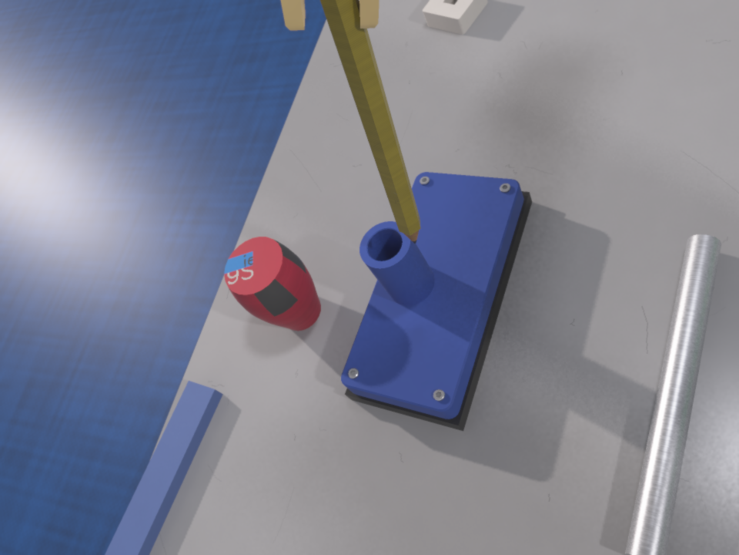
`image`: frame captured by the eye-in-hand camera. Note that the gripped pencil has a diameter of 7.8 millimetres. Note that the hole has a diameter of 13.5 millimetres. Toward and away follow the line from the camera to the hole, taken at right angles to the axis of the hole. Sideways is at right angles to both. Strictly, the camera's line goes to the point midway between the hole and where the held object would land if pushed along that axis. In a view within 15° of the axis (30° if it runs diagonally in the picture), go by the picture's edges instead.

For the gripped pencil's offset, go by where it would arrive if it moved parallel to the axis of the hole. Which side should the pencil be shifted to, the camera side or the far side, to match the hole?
The far side, 18.0 mm.
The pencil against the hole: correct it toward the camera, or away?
away
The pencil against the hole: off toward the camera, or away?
toward the camera
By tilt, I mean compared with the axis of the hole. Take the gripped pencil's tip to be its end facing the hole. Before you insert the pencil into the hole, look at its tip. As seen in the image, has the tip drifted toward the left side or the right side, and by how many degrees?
The left side, 7 degrees
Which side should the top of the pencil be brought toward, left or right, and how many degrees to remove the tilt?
Left, 7°
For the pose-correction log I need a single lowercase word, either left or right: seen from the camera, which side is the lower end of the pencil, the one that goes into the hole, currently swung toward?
left
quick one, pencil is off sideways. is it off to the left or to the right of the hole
to the right
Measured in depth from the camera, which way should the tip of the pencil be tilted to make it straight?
Toward the camera
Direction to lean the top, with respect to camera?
Away from the camera.
